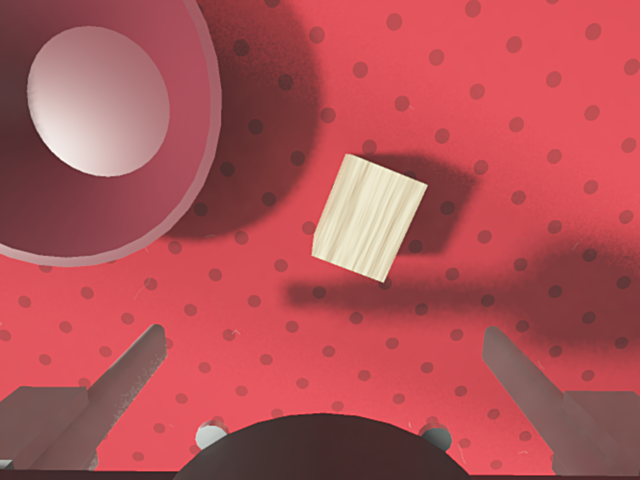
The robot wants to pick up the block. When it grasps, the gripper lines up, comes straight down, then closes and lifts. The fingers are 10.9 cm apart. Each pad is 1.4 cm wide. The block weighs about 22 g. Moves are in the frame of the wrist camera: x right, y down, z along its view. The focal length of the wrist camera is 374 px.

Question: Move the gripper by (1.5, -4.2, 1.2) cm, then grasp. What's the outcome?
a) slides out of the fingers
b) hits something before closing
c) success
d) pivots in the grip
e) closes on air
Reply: c

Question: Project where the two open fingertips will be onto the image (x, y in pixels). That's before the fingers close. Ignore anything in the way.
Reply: (221, 220) and (508, 221)

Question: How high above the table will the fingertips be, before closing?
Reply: 2.3 cm
